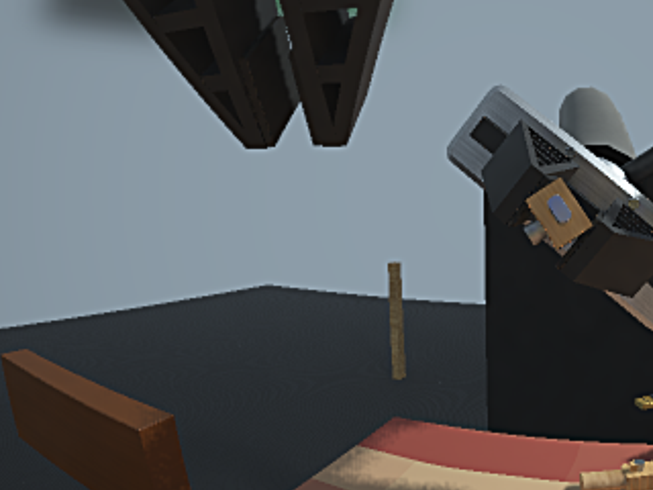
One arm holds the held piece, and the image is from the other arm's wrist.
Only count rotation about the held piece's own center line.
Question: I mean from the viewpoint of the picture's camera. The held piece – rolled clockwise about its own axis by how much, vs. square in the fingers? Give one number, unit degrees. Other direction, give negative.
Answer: 16.6

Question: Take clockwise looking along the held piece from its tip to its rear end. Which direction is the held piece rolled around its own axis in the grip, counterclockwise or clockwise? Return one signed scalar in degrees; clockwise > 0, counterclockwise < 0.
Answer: 16.6
